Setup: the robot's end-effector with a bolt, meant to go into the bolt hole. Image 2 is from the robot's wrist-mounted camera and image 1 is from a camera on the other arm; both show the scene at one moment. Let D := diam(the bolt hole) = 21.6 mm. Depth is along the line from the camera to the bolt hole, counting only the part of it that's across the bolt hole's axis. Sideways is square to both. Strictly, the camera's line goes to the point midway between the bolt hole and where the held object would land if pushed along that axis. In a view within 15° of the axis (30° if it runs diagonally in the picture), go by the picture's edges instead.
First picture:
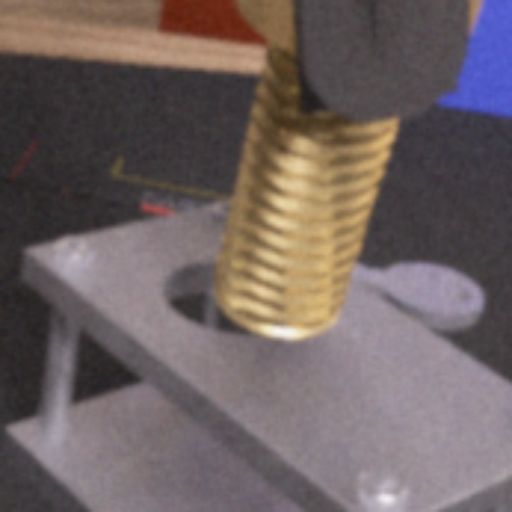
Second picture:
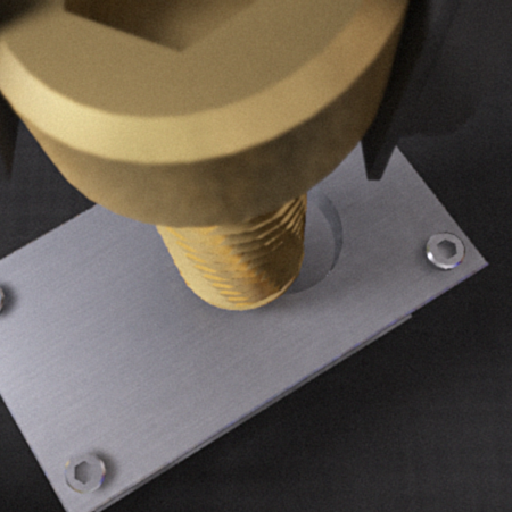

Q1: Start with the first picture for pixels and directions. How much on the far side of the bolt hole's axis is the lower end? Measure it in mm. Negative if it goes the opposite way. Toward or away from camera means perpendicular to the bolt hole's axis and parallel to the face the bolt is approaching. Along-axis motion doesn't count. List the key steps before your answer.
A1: The first picture: lower end at [276, 297], bolt hole at [231, 297]
The second picture: lower end at [239, 252], bolt hole at [277, 232]
Let g be the gap along the axis, d the offset away from the first picture's camera, and s the offset to the right in the first picture
s ≈ 6.7 mm
In the first picture it looks 1.2 mm out along the axis: 0.87 g + 0.49 d - 0.01 s = 1.2
In the second picture it looks -4.2 mm across the axis (right is positive): 0.99 d + 0.16 s = -4.2
Solving: g = 4.5 mm, d = -5.3 mm
Answer: -5.3

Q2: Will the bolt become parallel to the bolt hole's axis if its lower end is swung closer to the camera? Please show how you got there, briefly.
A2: Lower end at [276, 297]
30 mm back along its center line: [320, 131]
If it were straight, that would be at [312, 112]
The difference has a component of 13.9 px closer to the camera
At about 2.71 px/mm, that's 13.9 / 2.71 = 5.1 mm
Its upper end leans asin(5.1 / 30) = 10° that way, so its lower end points farther from the camera
Answer: Yes

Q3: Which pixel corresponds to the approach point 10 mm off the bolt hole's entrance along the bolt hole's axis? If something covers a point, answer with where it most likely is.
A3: [241, 240]

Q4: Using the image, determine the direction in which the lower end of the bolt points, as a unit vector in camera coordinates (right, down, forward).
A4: [-0.18, 0.79, 0.58]

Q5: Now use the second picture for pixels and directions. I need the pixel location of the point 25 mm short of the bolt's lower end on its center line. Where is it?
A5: [225, 181]

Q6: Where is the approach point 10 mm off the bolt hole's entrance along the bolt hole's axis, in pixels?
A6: [288, 207]

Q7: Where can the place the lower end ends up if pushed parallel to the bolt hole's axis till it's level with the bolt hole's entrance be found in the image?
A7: [236, 261]

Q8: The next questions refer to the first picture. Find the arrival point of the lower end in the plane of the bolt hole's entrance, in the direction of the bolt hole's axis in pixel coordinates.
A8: [271, 322]

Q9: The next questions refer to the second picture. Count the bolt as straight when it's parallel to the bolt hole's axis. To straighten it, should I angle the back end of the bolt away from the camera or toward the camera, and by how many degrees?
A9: Away from the camera, 4 degrees

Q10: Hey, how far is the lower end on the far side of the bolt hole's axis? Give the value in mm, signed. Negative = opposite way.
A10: -7.2

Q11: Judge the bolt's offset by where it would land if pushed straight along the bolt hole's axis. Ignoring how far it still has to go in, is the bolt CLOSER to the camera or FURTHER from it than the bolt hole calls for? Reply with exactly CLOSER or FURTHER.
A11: CLOSER
